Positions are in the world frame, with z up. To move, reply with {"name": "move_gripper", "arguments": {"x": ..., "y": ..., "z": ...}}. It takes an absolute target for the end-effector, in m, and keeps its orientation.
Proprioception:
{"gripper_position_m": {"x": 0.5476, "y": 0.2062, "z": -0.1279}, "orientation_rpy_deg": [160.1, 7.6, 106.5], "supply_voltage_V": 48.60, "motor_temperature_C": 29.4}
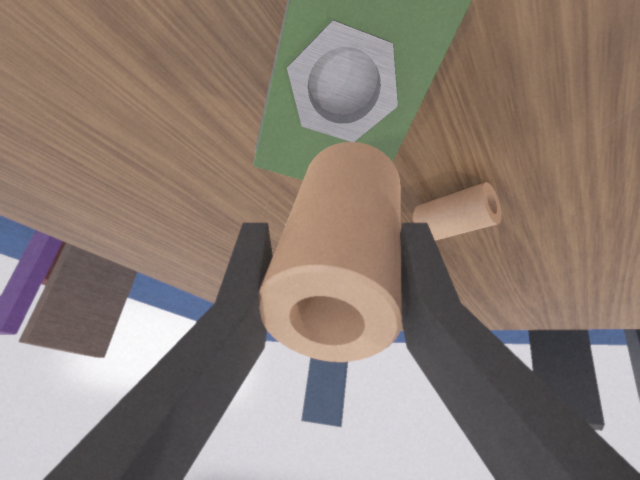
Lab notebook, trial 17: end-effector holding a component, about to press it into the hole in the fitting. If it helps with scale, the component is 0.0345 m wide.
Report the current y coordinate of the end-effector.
0.2062
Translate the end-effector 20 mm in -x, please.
{"name": "move_gripper", "arguments": {"x": 0.5276, "y": 0.2062, "z": -0.1279}}
